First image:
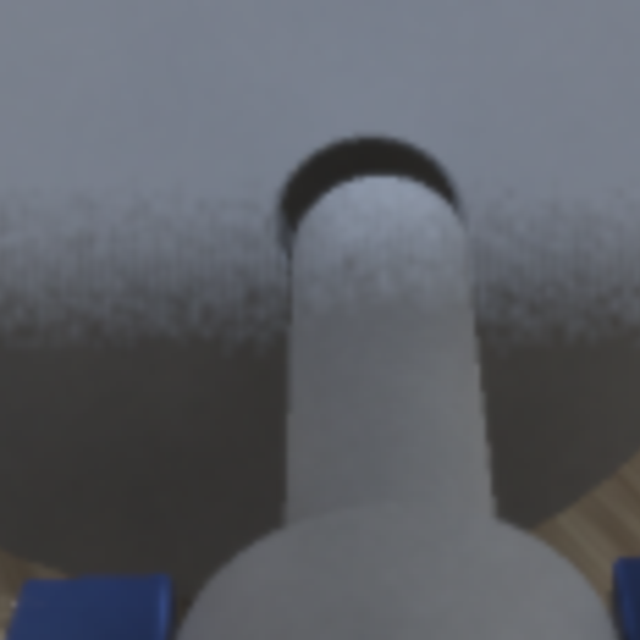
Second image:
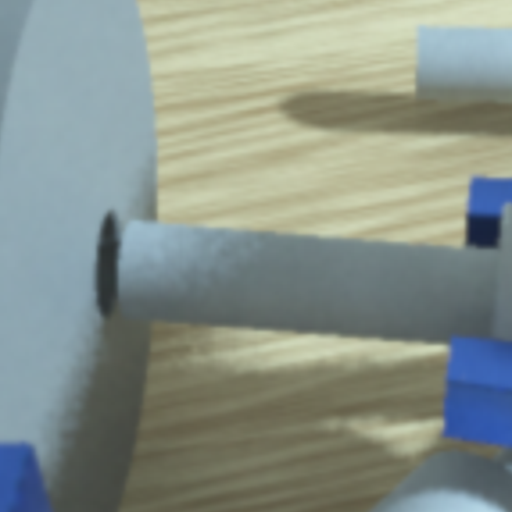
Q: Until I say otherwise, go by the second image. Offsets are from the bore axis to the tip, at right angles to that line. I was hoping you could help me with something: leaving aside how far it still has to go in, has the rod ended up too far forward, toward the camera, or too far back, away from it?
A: back
